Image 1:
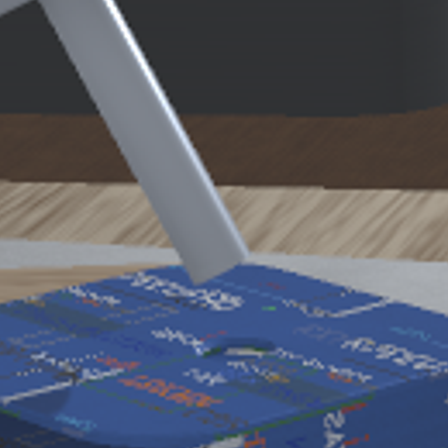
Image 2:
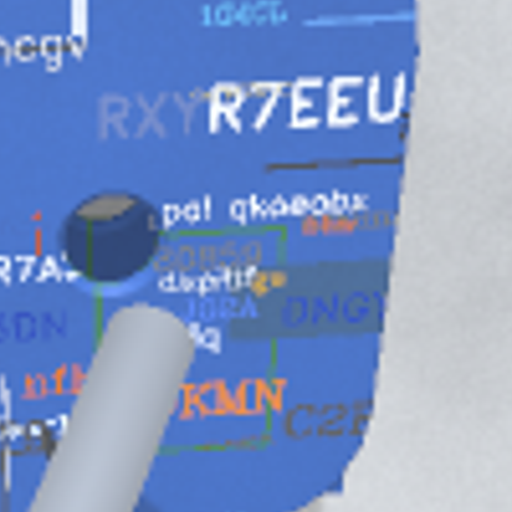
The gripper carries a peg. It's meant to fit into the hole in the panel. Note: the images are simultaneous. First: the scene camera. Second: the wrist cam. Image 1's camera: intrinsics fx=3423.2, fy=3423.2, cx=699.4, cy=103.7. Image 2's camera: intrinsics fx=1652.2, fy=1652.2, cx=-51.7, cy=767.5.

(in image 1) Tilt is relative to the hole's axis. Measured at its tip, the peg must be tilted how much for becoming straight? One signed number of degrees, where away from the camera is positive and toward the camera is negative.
+8°
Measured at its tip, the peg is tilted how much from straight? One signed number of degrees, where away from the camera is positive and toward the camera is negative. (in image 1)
-8°
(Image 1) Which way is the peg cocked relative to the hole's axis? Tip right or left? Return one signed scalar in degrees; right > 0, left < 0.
+26
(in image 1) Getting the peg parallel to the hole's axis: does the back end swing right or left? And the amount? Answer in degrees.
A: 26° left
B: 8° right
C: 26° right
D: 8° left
C
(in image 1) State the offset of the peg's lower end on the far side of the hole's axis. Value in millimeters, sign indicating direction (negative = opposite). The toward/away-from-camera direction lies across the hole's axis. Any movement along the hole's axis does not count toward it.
-4.7
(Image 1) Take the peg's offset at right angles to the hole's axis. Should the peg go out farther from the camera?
Yes
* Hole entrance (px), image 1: [234, 348]
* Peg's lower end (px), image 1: [222, 269]
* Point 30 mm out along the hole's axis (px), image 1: [226, 142]
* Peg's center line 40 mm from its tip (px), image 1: [85, 16]
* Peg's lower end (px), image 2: [150, 339]
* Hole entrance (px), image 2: [111, 245]
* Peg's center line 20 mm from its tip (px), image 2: [89, 492]
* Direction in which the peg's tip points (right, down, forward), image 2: [0.34, -0.83, 0.44]
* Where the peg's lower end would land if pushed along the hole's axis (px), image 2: [140, 277]
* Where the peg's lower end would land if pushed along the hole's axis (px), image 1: [226, 358]
